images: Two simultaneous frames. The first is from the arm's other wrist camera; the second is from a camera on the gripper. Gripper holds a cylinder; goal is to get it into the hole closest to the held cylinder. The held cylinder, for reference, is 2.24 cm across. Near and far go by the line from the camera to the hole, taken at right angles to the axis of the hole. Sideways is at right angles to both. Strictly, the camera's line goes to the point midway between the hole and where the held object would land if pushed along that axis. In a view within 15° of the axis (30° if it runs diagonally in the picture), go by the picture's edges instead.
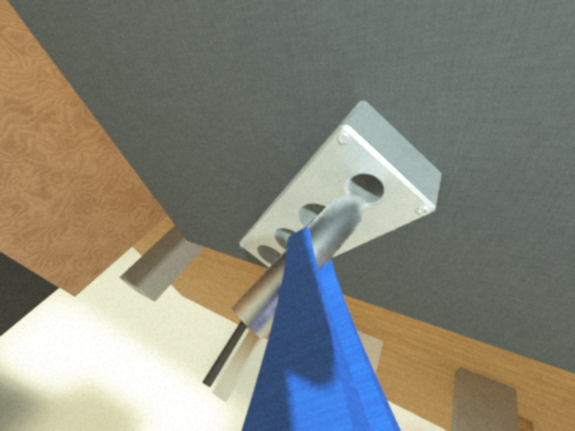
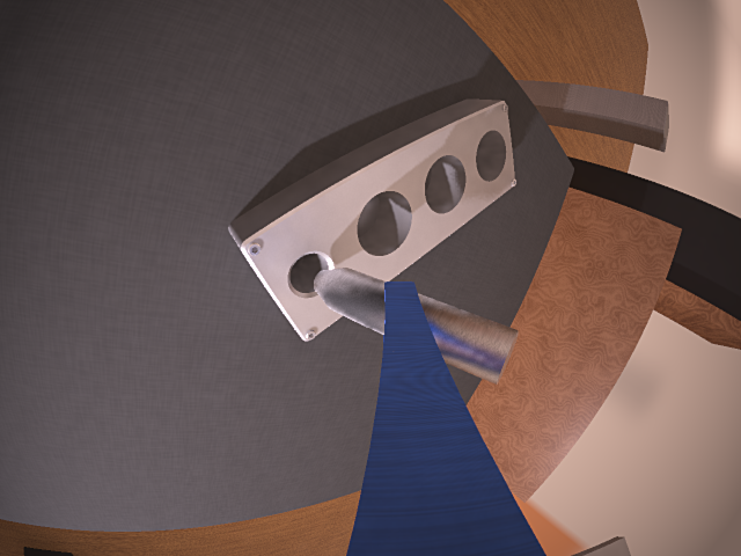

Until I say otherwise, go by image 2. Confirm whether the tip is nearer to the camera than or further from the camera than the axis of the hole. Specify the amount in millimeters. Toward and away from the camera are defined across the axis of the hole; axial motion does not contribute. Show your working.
Image 2: tip at (321, 281), hole at (311, 275)
Image 1: tip at (357, 199), hole at (364, 190)
Let g be the gap along the axis, d the offset away from image 2's camera, and s the offset downward in image 2
s ≈ -1.5 mm
In image 2 it looks 6.0 mm out along the axis: 0.57 g + 0.82 d + 0.01 s = 6.0
In image 1 it looks 6.6 mm out along the axis: 0.64 g - 0.13 d - 0.76 s = 6.6
Solving: g = 8.8 mm, d = 1.2 mm
=> 1.2 mm further
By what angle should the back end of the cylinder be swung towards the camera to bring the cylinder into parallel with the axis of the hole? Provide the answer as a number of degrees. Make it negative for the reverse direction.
+12
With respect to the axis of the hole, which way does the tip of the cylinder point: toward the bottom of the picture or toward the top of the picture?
down
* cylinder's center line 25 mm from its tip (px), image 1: (333, 226)
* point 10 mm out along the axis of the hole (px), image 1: (360, 200)
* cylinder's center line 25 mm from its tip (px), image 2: (359, 297)
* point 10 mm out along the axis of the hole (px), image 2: (319, 282)
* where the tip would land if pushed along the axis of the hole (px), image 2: (314, 274)
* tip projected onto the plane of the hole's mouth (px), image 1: (361, 191)
